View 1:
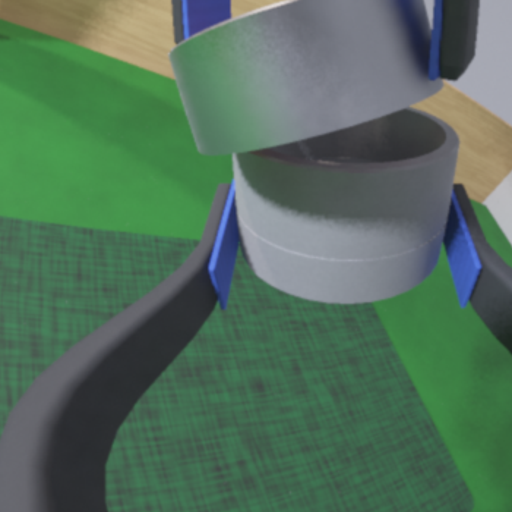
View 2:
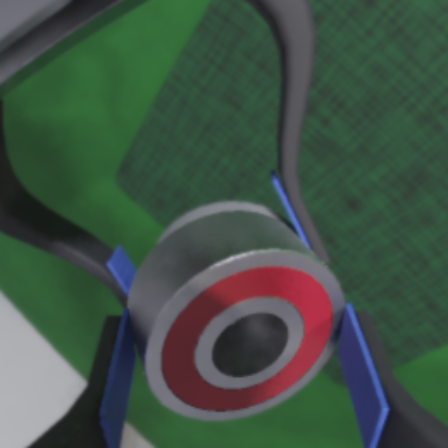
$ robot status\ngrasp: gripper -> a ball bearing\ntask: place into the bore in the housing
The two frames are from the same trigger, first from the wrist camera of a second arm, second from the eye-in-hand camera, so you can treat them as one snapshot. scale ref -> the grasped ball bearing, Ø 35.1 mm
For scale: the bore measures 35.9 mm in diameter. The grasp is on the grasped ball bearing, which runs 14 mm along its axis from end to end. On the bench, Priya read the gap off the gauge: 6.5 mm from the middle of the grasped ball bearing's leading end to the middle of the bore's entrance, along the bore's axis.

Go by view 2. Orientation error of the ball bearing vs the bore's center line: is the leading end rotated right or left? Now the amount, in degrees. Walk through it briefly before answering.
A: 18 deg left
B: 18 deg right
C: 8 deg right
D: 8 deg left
Leading end at (223, 299)
10 mm back along its center line: (242, 332)
If it were straight, that would be at (224, 335)
The difference has a component of 18.9 px right
At about 6.04 px/mm, that's 18.9 / 6.04 = 3.1 mm
Its rear end leans asin(3.1 / 10) = 18° that way, so its leading end points left
Answer: A

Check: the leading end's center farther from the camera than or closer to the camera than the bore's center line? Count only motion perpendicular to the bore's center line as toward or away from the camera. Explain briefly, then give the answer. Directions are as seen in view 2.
View 2: leading end at (223, 299), bore at (235, 338)
View 1: leading end at (319, 110), bore at (346, 124)
Let g be the gap along the axis, d the offset away from view 2's camera, and s the offset to the right in view 2
s ≈ -2.0 mm
In view 2 it looks -7.2 mm out along the axis: 0.66 g + 0.75 d + 0.01 s = -7.2
In view 1 it looks 1.7 mm out along the axis: 0.95 g + 0.28 d + 0.11 s = 1.7
Solving: g = 6.5 mm, d = -15.3 mm
Answer: Closer

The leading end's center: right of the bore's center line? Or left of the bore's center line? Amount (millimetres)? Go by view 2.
2.0 mm left
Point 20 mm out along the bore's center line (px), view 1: (350, 11)
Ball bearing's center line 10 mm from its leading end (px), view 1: (300, 41)
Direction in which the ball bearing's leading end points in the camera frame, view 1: [0.26, 0.92, 0.31]
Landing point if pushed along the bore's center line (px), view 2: (222, 278)
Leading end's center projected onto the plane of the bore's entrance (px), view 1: (318, 154)
